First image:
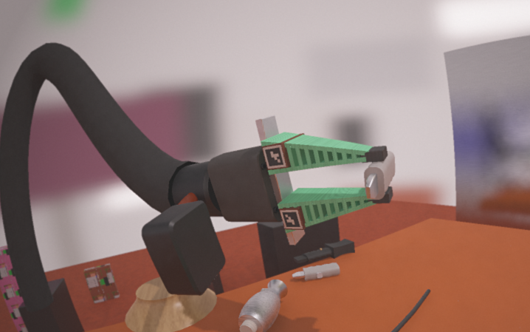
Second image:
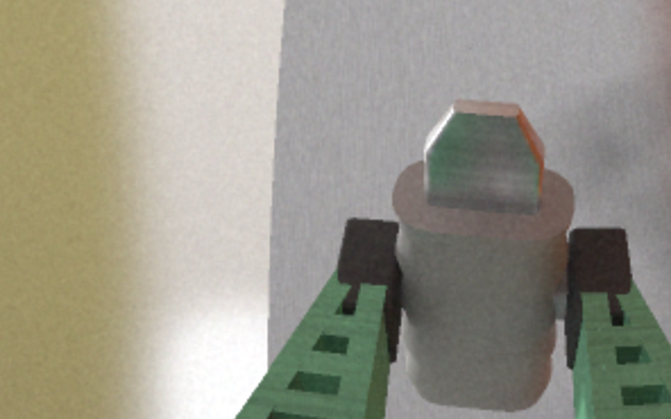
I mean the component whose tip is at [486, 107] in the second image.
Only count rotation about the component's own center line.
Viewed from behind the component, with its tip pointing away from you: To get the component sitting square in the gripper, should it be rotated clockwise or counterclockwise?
clockwise
